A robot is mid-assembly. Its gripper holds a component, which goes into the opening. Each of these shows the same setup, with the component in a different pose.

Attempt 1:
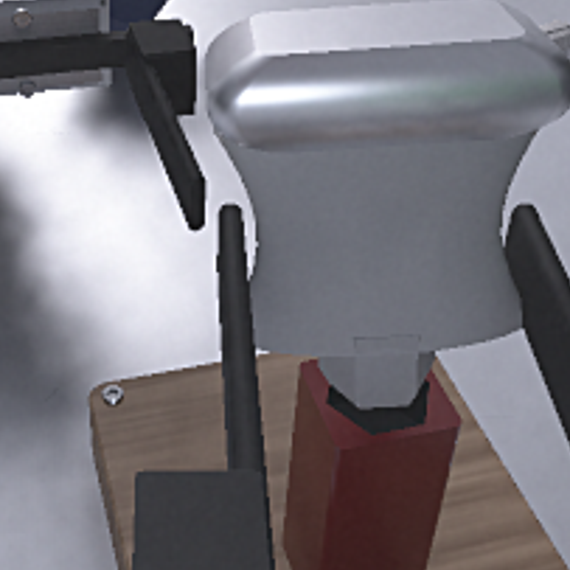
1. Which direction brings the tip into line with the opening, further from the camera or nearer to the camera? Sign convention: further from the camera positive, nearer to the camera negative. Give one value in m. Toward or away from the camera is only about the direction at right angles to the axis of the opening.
0.005
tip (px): (376, 380)
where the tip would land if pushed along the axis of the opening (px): (371, 412)
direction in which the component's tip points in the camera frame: [0.07, 0.90, 0.43]

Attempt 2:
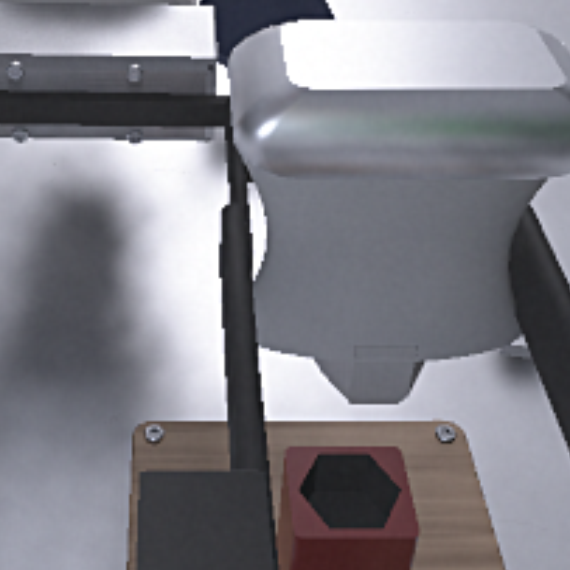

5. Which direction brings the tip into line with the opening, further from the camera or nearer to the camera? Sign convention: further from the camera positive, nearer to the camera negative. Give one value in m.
0.000
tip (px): (367, 373)
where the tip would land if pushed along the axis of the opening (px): (349, 489)
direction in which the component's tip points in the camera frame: [0.00, 0.82, 0.57]

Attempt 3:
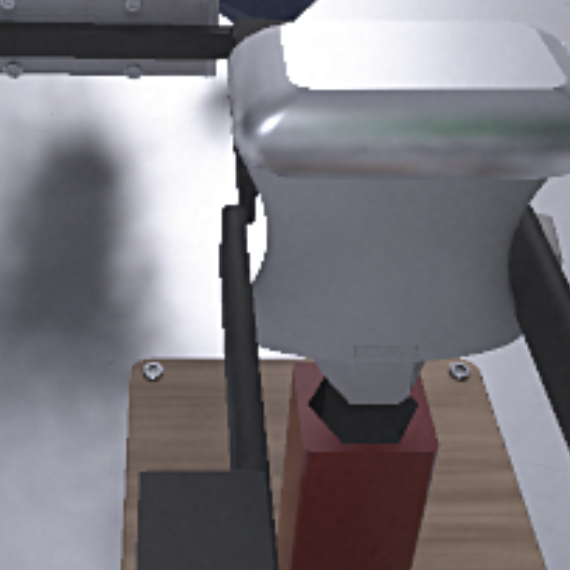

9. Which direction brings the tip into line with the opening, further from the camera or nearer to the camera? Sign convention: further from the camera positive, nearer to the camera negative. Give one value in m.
0.000
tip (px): (367, 373)
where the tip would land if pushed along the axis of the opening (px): (363, 404)
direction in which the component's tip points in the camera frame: [0.00, 0.82, 0.57]

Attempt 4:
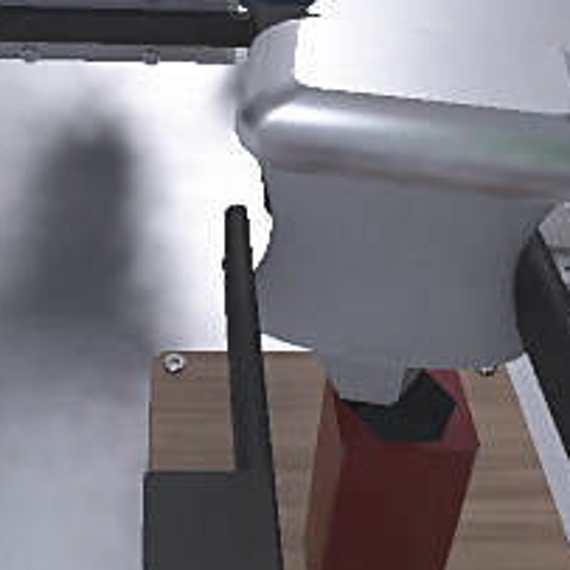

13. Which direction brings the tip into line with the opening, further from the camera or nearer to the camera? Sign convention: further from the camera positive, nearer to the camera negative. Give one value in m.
-0.002
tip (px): (365, 370)
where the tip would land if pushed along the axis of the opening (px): (363, 385)
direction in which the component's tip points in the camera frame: [-0.03, 0.80, 0.60]

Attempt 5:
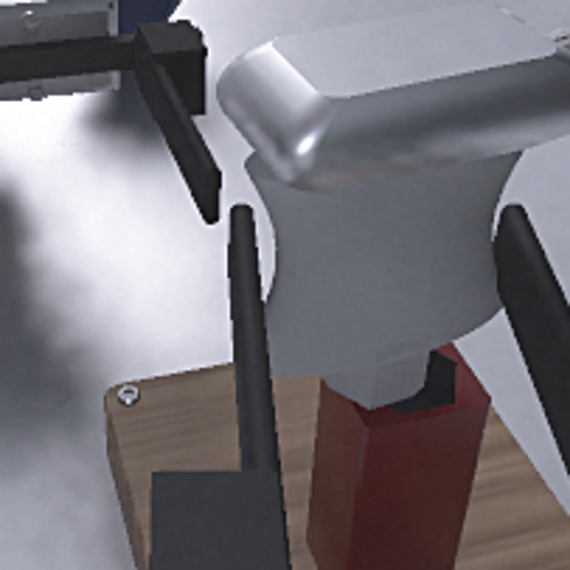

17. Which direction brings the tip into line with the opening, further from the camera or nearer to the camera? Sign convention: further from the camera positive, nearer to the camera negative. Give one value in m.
0.003
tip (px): (370, 375)
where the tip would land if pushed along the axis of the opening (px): (369, 380)
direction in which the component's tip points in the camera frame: [0.01, 0.84, 0.54]

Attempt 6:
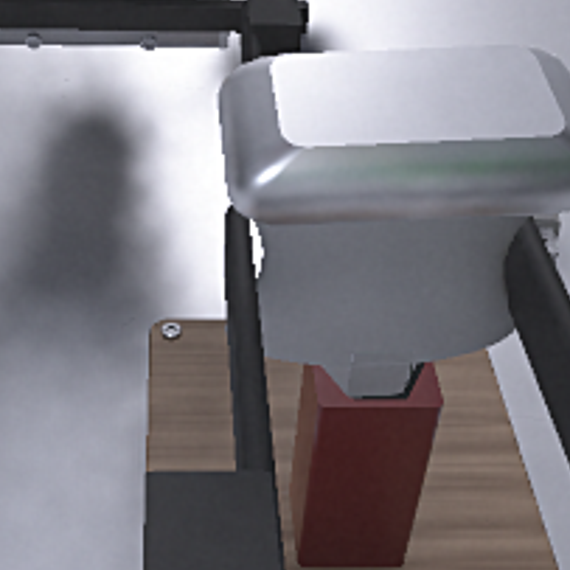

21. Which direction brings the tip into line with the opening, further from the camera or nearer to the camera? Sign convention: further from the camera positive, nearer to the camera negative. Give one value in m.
0.010
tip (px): (364, 362)
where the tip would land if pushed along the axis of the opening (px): (357, 403)
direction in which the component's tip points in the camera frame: [0.03, 0.72, 0.70]

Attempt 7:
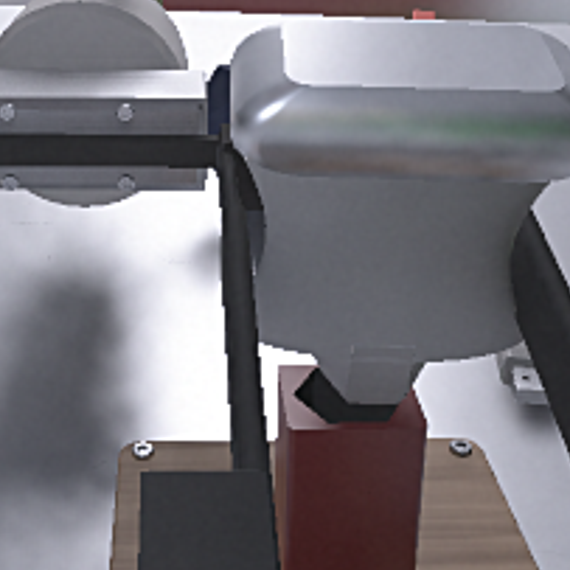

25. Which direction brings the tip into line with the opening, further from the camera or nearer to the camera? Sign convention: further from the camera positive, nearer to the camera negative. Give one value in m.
-0.001
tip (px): (367, 373)
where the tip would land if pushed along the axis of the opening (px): (366, 392)
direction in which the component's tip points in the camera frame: [0.00, 0.82, 0.57]
